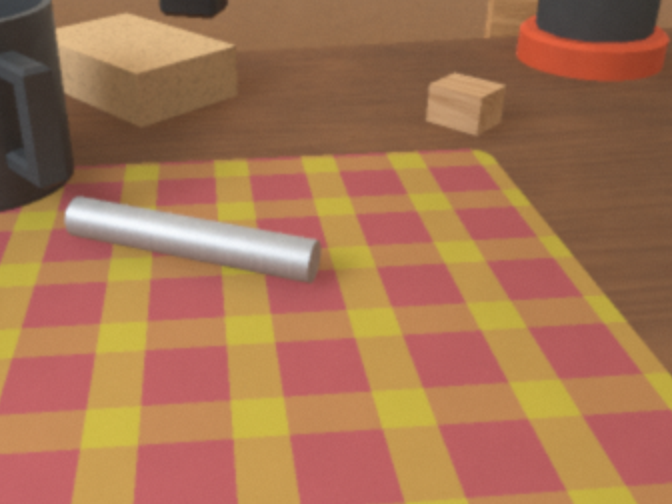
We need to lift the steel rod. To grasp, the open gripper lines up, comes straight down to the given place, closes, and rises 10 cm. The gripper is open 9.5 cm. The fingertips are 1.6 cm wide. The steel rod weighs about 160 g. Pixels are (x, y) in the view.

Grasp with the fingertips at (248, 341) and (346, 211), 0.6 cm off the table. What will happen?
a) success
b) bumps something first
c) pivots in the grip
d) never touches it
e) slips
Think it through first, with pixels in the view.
Way in: clear.
The fingers overlap it by 1.0 cm from their tips.
Width at the pads: 1.5 cm
Once gripped, the pads press on it head-on.
Weight: about 160 g
Center of mass: (189, 237), 4.6 cm horizontally from the middle of where it's gripped
The pads can hold that.
Answer: a
